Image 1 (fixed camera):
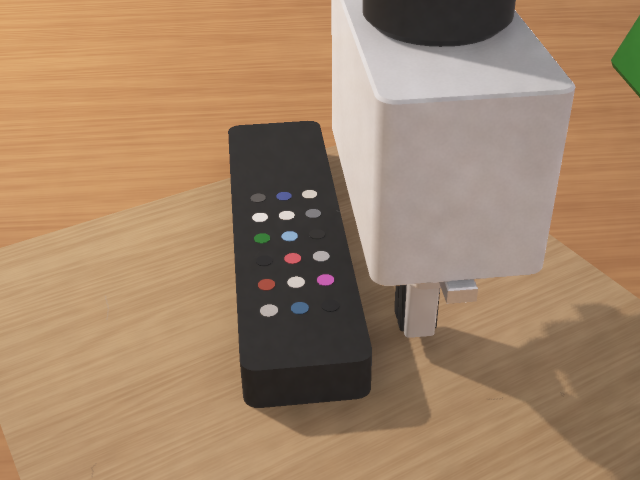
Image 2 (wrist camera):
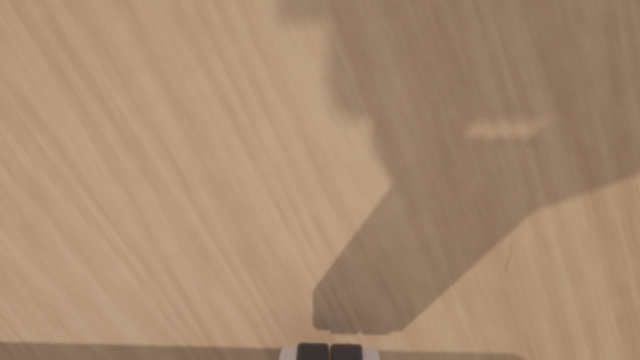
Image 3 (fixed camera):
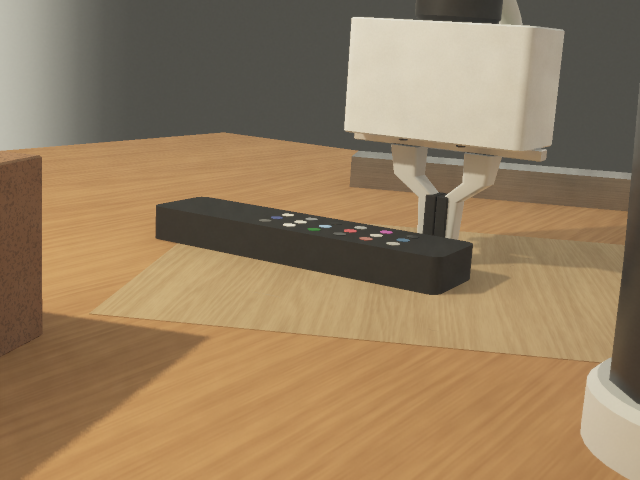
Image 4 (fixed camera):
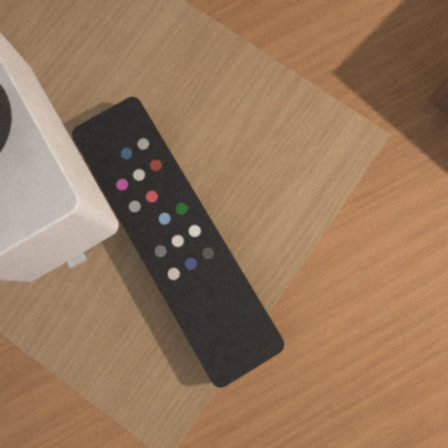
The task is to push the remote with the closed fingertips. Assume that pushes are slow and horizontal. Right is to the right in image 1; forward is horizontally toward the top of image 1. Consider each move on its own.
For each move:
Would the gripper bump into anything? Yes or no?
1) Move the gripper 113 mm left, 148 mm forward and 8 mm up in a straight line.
Yes
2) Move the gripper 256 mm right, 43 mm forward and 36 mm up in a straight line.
No
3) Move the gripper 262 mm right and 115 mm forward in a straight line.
Yes
